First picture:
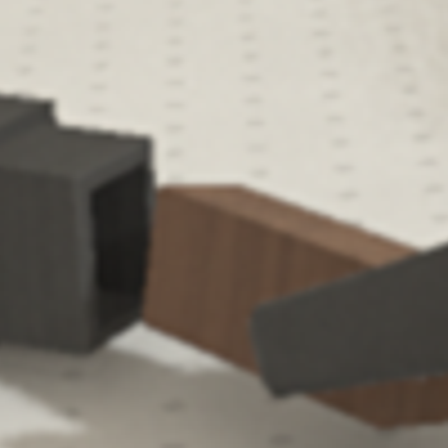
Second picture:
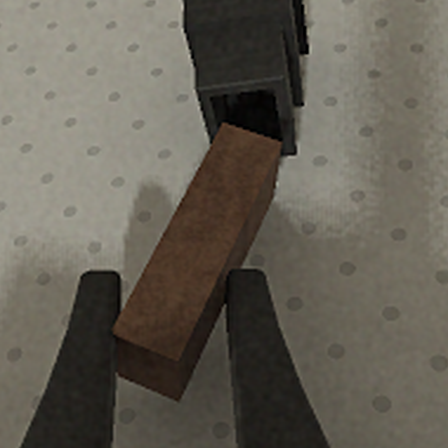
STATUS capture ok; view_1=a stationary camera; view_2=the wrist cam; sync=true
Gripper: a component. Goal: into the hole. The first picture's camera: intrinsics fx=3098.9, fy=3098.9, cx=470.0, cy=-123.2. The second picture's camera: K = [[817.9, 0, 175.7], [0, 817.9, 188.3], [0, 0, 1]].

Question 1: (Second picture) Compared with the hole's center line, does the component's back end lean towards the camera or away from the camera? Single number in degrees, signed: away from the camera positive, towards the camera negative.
+2
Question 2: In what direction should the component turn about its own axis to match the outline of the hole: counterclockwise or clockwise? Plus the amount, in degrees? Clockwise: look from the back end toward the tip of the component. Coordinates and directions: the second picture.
12 degrees counterclockwise
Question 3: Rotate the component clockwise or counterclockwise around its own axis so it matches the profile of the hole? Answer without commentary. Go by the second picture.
Counterclockwise
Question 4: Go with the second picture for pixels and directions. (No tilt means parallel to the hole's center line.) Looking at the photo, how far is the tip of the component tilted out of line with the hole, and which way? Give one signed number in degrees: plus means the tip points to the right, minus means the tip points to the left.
23°
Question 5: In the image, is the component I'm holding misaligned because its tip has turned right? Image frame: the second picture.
Yes
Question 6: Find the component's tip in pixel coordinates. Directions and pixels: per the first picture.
x=190, y=253
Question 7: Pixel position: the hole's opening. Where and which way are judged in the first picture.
x=122, y=245
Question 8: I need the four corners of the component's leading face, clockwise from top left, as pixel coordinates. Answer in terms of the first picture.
x=158, y=184, x=237, y=182, x=221, y=321, x=142, y=326
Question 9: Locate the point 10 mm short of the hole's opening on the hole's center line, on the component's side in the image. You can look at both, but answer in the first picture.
x=200, y=257
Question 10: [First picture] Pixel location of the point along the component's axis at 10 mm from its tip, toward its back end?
x=244, y=275
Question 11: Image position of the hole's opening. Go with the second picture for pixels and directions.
x=248, y=124
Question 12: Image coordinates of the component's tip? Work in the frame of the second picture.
x=249, y=160
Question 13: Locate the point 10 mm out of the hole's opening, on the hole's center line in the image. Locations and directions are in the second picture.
x=249, y=167
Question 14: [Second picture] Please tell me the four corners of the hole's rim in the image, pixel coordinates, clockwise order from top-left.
x=209, y=96, x=273, y=87, x=284, y=150, x=225, y=157
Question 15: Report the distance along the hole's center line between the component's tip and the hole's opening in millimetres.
8.7 mm
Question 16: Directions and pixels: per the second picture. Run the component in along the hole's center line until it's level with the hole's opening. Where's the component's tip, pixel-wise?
x=248, y=123
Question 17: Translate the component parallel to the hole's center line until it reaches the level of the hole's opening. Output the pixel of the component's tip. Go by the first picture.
x=122, y=243
